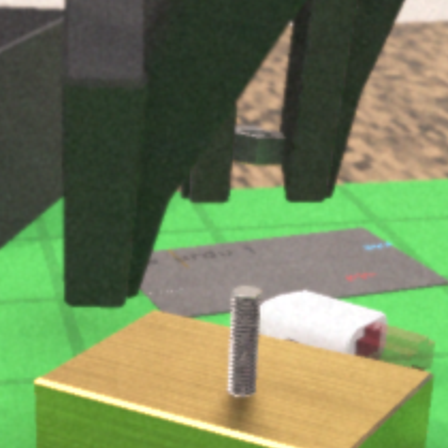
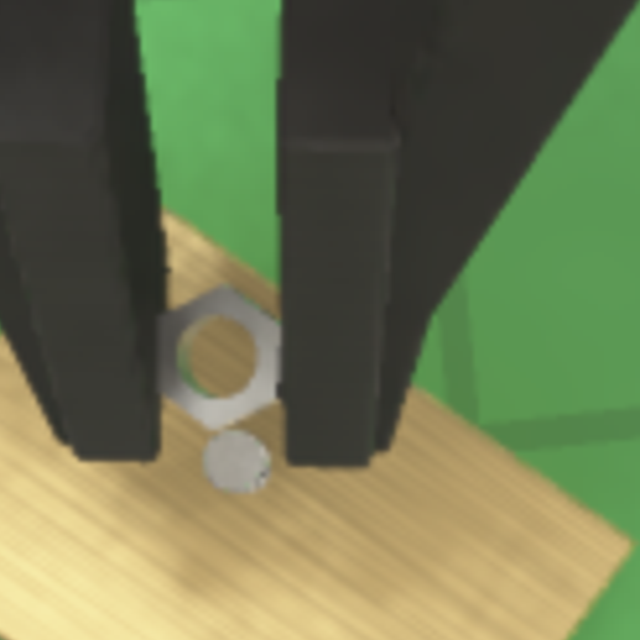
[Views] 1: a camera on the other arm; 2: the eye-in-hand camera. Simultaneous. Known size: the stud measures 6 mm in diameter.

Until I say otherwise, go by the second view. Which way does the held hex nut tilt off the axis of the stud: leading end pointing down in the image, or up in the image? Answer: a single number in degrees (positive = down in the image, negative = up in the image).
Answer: -4

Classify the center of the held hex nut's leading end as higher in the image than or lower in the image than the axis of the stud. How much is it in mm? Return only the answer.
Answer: Higher, 7.4 mm

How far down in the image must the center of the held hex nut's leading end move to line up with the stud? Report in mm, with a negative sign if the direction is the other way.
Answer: +7.4

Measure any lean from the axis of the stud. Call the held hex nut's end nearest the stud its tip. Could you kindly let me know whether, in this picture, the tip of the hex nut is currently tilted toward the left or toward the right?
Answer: The tip is tilted toward the right.

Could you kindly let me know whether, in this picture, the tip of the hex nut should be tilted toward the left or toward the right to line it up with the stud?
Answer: The tip should be tilted toward the left.
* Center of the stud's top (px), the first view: (246, 290)
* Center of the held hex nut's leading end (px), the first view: (253, 161)
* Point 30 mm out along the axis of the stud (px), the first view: (254, 136)
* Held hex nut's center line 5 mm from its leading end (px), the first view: (257, 133)
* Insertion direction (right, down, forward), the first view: [0.01, 0.87, 0.49]
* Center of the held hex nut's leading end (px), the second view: (228, 358)
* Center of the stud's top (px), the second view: (233, 460)
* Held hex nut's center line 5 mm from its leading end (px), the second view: (217, 357)
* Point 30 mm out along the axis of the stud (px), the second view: (214, 451)
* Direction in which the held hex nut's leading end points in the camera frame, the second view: [0.12, -0.19, 0.97]
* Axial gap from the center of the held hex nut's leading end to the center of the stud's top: 27.5 mm
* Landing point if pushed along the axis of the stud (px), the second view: (244, 380)
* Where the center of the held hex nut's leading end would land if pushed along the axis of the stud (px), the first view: (245, 304)
